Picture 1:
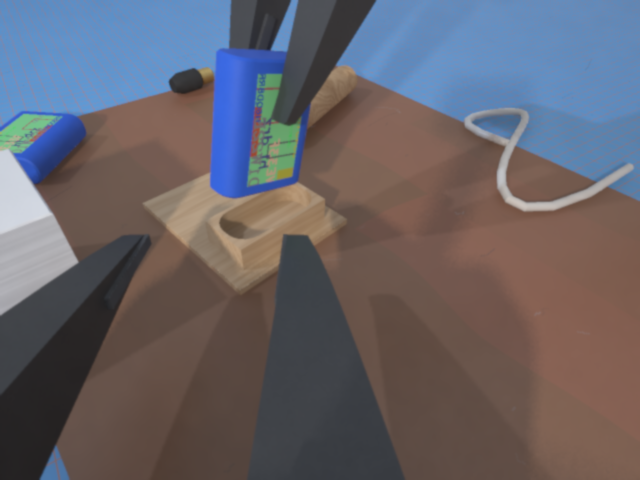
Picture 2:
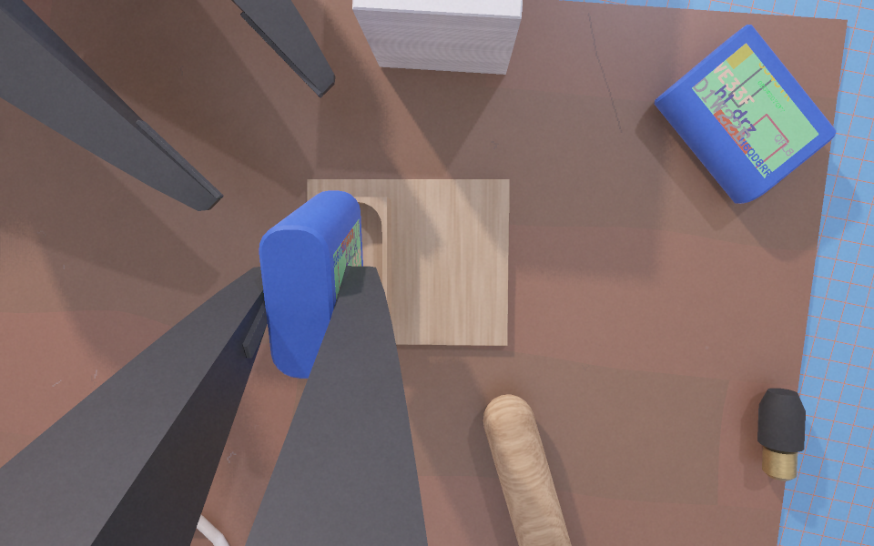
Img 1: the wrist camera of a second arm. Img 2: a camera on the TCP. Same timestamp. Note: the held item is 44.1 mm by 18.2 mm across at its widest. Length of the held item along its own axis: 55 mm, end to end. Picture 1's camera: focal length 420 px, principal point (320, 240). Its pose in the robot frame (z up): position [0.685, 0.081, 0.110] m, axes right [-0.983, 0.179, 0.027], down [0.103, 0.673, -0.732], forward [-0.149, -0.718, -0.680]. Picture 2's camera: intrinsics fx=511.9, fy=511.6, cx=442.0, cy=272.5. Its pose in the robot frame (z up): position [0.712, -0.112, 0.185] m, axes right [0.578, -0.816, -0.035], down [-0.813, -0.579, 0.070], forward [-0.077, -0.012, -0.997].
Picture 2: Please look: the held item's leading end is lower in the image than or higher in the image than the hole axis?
higher
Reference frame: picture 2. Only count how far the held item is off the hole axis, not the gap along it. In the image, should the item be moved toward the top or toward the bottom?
Bottom
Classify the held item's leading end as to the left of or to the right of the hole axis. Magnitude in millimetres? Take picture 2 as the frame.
1.3 mm left
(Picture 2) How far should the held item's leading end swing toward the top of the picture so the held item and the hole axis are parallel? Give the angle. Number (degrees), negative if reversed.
-15
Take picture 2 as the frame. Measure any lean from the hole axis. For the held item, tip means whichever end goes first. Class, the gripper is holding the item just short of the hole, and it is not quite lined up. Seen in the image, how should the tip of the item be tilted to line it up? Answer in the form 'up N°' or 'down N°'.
down 15°
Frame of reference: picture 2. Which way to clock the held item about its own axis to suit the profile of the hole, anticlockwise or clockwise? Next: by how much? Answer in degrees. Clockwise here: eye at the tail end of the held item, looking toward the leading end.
0°
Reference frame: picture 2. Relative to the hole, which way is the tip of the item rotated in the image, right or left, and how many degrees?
Left, 2 degrees
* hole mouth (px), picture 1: (267, 209)
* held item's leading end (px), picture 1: (256, 183)
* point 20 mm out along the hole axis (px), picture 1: (264, 175)
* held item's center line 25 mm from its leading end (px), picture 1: (262, 130)
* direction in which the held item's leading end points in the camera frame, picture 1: [-0.18, 0.84, 0.51]
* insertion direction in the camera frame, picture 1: [-0.03, 0.73, 0.68]
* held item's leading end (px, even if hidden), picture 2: (338, 250)
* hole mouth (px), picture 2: (352, 263)
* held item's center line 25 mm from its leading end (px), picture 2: (323, 271)
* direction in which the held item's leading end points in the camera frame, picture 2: [0.00, -0.32, 0.95]
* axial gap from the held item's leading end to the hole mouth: 19.0 mm
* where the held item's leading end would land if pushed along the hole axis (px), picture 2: (349, 249)
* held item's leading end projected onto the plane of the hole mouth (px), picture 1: (259, 216)
